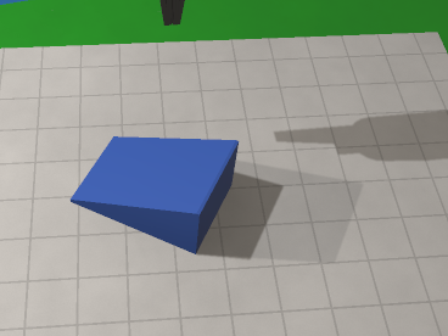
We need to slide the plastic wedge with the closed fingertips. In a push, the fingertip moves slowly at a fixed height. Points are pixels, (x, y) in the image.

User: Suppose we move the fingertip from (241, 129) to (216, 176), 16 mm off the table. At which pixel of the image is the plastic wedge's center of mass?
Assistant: (170, 186)

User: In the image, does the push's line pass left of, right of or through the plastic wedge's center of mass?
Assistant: Right of it

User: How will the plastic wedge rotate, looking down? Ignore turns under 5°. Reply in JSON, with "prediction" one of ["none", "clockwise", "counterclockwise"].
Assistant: {"prediction": "clockwise"}
